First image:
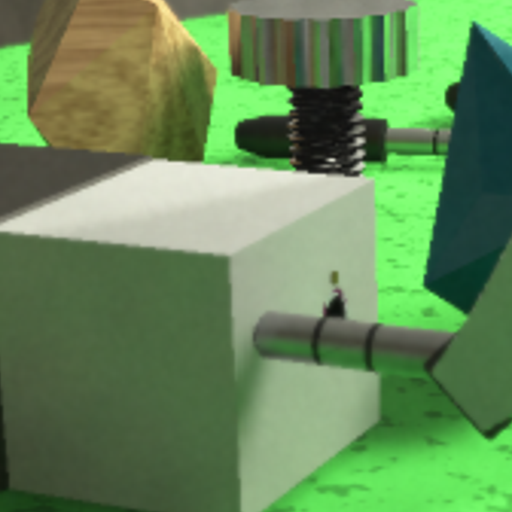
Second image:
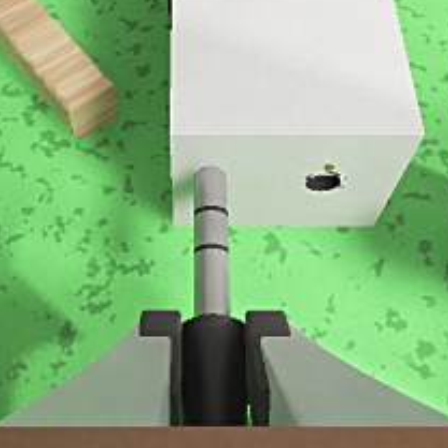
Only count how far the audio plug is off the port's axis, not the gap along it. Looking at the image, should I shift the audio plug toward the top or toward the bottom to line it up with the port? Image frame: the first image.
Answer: Shift it toward the top of the image.

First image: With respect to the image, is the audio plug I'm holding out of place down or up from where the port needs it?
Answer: down

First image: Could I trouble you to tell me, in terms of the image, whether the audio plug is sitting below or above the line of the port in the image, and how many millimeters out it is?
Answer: Below, 3 mm

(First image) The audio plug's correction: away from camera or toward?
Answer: Away from the camera.

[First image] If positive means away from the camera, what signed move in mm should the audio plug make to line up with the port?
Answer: +23 mm

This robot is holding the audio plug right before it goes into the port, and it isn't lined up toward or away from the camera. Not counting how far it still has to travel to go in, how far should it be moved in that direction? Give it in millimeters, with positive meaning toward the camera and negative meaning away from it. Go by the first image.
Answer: -23 mm
